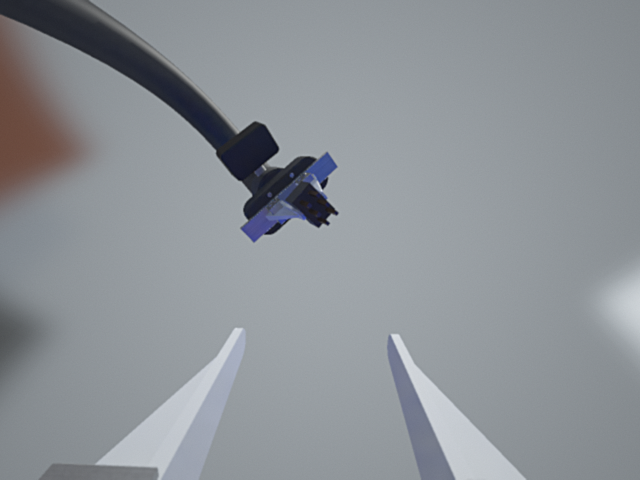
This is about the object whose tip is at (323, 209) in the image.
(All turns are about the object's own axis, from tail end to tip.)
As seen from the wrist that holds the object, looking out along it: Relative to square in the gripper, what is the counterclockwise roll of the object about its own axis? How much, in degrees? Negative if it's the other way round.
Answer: -7
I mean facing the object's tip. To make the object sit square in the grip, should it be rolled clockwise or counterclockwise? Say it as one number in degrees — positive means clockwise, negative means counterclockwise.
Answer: 7
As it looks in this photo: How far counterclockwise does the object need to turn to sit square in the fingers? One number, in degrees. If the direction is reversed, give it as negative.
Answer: -7
